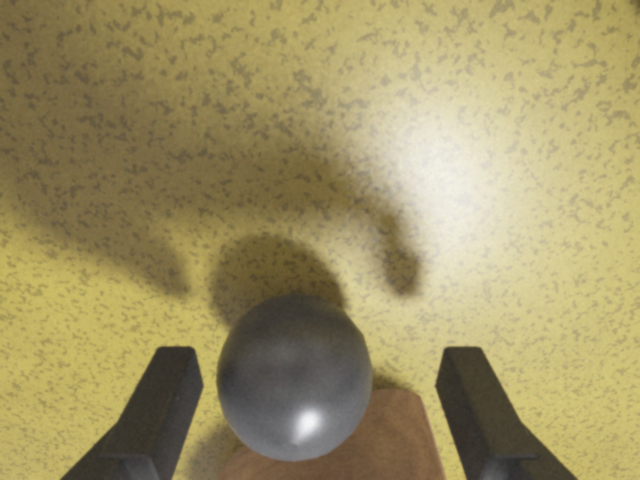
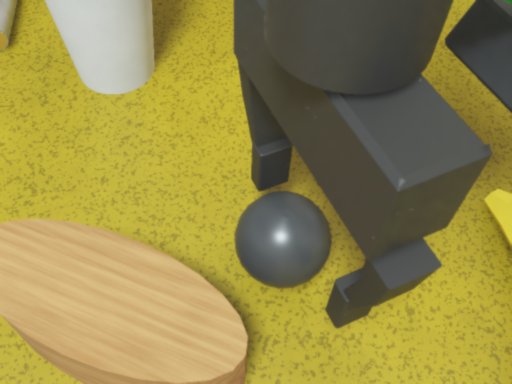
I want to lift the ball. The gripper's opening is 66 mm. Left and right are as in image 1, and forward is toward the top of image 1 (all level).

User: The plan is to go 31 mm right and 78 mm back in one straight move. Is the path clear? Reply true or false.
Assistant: false
